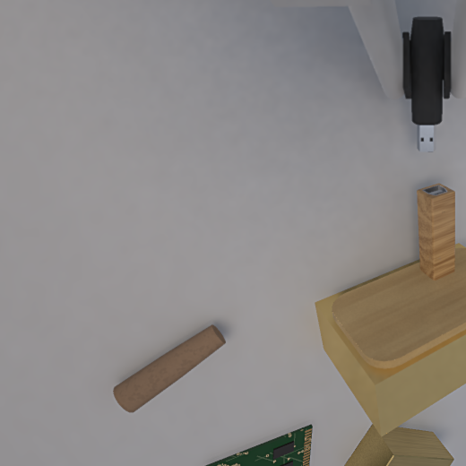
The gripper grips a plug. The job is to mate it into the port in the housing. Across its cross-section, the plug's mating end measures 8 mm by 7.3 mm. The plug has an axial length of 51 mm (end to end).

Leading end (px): (426, 148)
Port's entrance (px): (435, 190)
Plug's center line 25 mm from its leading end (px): (427, 89)
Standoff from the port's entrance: 21 mm
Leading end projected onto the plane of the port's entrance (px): (428, 193)

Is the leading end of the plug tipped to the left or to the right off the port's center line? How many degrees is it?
2° left

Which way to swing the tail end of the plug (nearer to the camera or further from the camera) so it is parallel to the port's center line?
Further

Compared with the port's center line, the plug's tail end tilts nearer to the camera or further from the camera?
Nearer

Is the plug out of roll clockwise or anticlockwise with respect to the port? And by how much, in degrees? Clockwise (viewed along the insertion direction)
36° clockwise

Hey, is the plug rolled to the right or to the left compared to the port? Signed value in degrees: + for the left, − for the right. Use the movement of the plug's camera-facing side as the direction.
36
